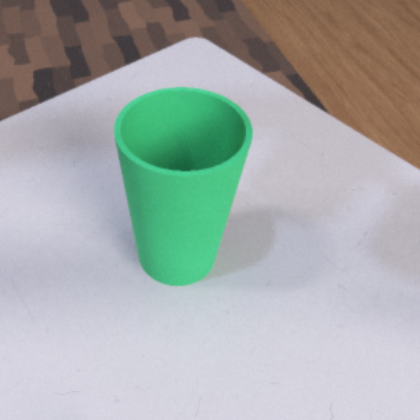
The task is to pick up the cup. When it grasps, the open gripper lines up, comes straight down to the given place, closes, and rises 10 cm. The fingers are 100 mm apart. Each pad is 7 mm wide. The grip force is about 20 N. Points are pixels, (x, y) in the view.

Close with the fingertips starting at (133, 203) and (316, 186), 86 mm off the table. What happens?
A finger catches its edge, and pushes it aside.
